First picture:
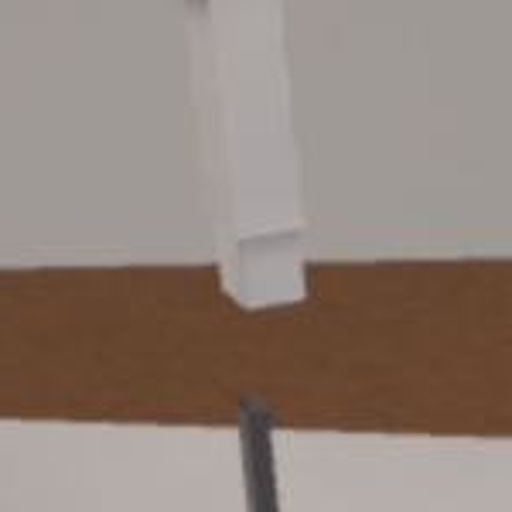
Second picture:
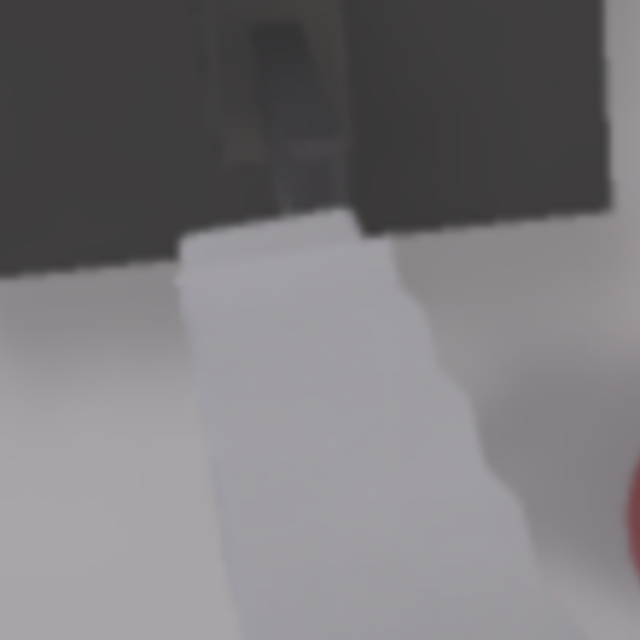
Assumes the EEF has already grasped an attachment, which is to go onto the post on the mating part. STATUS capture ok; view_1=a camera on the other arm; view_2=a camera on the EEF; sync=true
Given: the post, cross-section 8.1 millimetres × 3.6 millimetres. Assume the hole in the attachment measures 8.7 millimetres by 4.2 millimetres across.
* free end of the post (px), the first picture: [251, 399]
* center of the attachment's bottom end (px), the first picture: [263, 294]
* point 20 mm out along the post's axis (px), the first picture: [237, 273]
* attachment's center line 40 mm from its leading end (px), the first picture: [232, 35]
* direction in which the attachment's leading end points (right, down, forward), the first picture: [0.12, 0.97, 0.22]
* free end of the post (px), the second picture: [320, 207]
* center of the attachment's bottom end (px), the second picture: [283, 340]
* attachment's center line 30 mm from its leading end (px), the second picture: [362, 590]
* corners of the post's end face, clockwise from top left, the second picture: [301, 160], [331, 157], [339, 253], [310, 256]
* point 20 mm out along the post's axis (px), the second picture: [362, 339]
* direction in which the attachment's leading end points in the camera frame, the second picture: [-0.02, -0.26, 0.96]
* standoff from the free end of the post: 15.9 mm
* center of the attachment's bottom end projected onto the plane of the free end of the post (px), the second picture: [258, 236]
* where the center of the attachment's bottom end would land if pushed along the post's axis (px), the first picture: [273, 392]

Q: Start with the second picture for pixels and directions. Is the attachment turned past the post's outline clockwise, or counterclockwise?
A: counterclockwise

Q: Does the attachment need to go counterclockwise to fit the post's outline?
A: No

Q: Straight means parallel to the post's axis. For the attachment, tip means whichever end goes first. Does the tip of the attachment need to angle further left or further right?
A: Further right

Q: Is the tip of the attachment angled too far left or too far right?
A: Too far left

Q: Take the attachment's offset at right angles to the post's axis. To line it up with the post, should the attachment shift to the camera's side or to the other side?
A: the camera's side

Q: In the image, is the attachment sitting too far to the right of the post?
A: No

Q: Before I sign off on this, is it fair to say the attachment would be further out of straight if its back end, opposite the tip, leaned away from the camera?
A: No

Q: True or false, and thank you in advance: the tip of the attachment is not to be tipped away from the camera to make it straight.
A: True

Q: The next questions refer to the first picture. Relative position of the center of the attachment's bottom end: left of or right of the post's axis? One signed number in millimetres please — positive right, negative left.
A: 3.5

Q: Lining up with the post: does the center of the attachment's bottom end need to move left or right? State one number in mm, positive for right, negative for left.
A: -3.5
